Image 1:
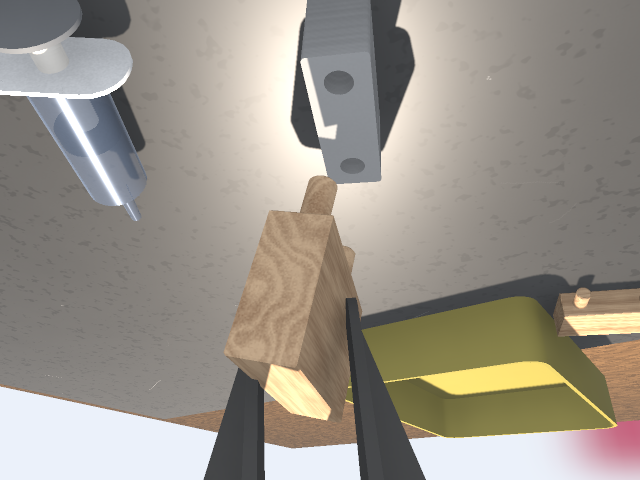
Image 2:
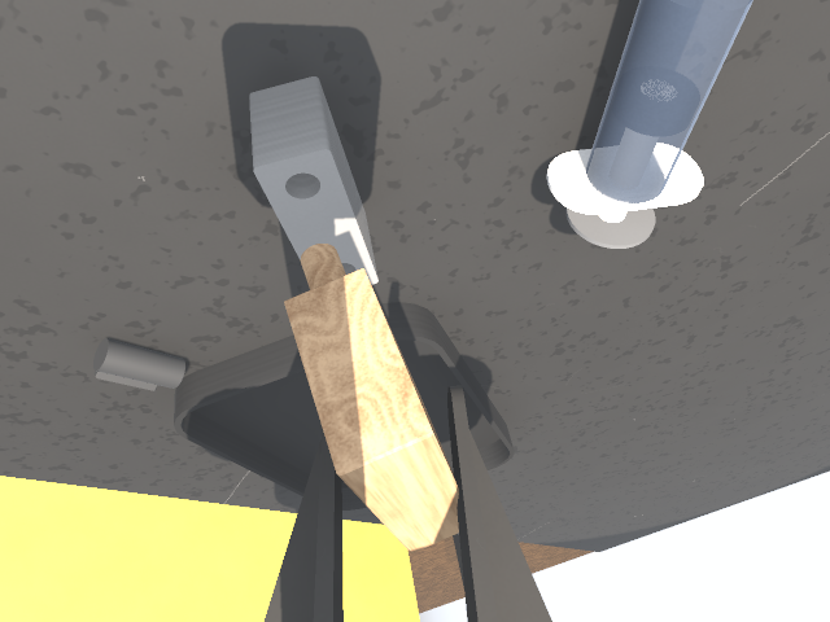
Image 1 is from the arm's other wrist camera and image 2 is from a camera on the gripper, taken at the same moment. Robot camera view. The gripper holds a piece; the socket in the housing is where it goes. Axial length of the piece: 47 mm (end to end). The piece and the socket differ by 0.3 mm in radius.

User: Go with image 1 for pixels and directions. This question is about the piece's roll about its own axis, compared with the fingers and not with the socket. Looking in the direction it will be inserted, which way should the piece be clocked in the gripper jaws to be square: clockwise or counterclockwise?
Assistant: Clockwise

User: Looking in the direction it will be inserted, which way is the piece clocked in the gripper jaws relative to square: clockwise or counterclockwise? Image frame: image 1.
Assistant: Counterclockwise

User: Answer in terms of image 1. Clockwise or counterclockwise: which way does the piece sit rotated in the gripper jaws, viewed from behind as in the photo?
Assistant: Counterclockwise

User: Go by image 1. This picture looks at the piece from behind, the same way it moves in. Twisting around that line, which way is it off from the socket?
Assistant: Counterclockwise.

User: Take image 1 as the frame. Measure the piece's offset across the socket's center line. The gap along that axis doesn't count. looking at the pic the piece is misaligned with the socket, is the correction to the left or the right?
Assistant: to the right

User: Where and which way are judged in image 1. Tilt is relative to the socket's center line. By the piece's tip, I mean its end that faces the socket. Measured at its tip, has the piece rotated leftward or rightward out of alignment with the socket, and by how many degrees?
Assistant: Rightward, 10°

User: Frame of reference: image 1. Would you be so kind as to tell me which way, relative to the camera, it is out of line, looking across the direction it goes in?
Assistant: Away from the camera

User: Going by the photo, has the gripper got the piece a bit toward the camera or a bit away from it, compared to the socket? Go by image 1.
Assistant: A bit away from the camera, 7.3 mm.

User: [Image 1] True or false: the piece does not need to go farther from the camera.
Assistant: True

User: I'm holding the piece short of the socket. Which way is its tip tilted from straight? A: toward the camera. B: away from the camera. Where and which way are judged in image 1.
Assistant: A

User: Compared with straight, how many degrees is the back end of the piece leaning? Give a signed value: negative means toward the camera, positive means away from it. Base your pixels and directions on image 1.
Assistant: +2°

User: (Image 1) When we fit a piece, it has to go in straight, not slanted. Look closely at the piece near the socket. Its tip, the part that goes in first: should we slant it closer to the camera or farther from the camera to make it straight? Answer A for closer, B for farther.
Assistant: B
